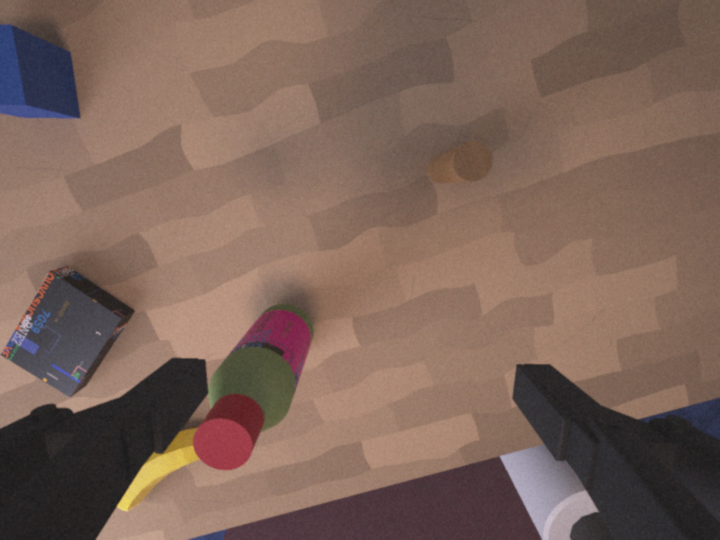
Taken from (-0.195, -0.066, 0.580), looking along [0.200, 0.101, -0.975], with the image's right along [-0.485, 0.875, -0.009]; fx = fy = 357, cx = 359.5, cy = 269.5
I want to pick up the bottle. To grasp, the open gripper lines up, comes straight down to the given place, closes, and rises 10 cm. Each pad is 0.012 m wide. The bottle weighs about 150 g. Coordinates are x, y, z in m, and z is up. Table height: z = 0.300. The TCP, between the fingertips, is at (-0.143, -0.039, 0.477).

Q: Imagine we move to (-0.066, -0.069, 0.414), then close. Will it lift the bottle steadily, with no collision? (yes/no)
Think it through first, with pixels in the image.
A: Open fingertips: (147, 404) and (332, 407)
Their height above the table: 0.114 m
Way in: clear.
The fingers overlap it by 0.022 m from their tips.
Width at the pads: 0.027 m
Once gripped, the pads press on it head-on.
Weight: about 150 g
Center of mass: (266, 364), 0.006 m horizontally from the middle of where it's gripped
The pads can hold that.
Answer: yes

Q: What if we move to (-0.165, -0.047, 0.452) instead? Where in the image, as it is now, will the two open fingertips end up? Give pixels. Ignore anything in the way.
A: (239, 284) and (500, 288)

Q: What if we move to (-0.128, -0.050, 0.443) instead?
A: (203, 349) and (435, 353)
